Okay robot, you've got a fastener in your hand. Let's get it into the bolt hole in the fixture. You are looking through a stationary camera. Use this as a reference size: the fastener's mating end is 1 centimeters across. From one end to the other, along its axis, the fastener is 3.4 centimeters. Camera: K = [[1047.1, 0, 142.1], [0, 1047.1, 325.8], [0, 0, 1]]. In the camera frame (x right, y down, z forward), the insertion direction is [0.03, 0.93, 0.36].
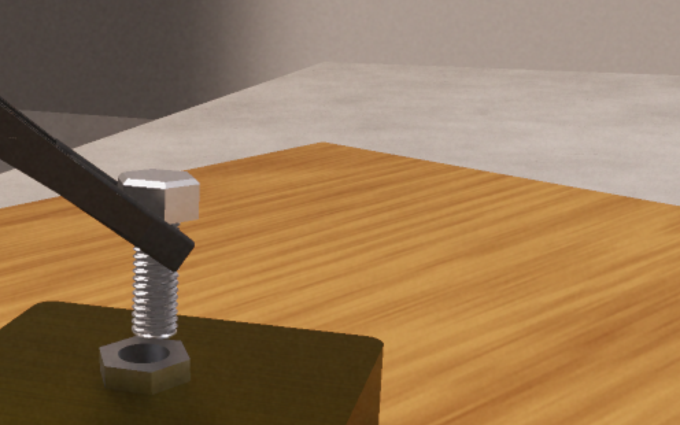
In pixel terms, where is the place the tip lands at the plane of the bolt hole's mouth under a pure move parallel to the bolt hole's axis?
(154, 338)
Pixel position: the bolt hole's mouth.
(143, 353)
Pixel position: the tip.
(154, 332)
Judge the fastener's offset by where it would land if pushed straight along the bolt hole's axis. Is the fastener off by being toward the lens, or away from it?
Away from the lens, 8.2 mm.
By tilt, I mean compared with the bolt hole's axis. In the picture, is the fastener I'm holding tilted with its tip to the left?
Yes
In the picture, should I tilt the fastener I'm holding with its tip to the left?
No
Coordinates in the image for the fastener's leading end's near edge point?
(154, 339)
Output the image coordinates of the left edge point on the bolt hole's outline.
(117, 353)
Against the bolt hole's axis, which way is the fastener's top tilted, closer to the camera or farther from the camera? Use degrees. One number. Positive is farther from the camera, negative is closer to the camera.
2.6
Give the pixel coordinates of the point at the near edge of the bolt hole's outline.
(143, 363)
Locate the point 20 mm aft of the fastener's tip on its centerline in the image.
(156, 241)
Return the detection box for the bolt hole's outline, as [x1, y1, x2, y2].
[117, 343, 169, 363]
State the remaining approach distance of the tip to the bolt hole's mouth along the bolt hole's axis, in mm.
1.4 mm
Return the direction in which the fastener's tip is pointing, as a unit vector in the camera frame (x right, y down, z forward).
[-0.02, 0.95, 0.32]
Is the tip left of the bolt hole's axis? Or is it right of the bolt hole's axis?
Right
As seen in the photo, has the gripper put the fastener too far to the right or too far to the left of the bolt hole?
It has put it too far to the right.
